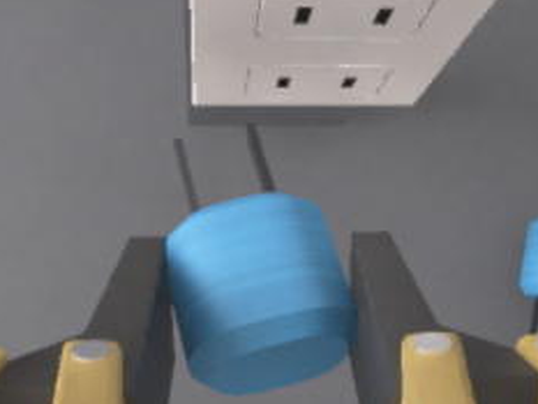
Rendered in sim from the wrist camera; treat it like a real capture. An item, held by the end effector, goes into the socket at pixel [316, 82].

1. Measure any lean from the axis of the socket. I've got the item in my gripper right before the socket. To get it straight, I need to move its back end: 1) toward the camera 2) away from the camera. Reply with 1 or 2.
2
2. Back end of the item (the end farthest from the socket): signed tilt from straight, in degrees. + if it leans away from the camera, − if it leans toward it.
-23.7°
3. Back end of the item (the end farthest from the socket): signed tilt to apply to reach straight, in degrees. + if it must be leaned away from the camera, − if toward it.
23.7°
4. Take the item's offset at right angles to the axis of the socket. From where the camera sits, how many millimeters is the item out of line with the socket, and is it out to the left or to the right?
18.8 mm, to the left
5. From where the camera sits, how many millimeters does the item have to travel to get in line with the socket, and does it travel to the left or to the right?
18.8 mm, to the right
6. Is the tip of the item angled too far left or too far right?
Too far left
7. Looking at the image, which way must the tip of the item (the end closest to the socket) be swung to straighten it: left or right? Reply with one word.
right
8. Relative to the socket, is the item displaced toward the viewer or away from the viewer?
Toward the viewer
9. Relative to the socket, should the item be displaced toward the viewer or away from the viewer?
Away from the viewer
